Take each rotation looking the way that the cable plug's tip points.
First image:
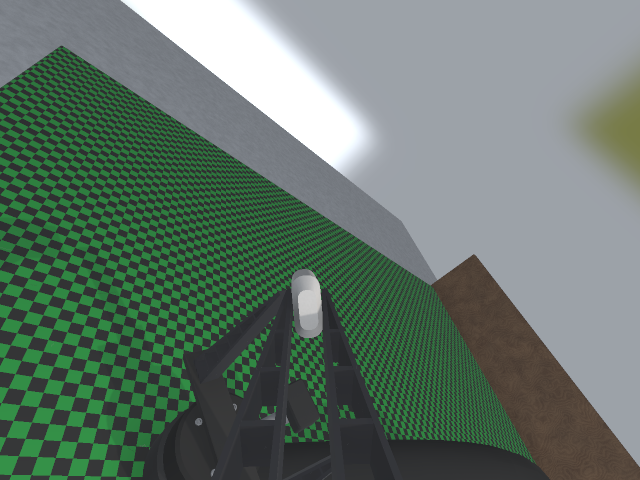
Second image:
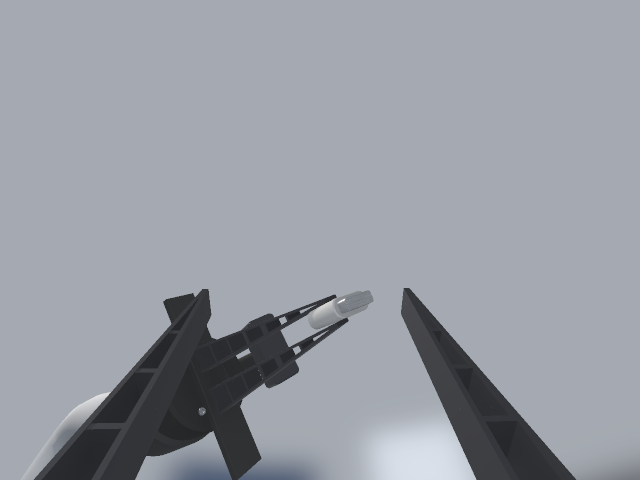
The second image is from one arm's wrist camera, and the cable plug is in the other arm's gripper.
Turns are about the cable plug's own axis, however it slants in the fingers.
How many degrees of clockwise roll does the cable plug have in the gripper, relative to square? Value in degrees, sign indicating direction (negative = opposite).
-5

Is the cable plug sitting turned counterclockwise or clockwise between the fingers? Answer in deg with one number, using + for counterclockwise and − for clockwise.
5
